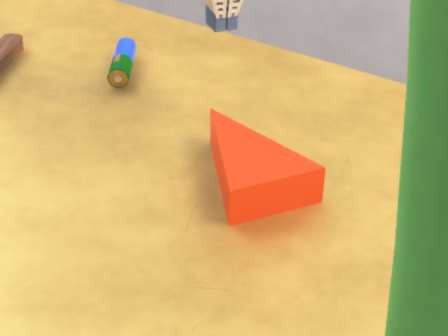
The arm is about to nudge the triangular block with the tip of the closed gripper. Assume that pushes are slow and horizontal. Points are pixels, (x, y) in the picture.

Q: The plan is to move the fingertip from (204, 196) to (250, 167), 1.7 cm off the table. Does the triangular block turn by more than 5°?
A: Yes
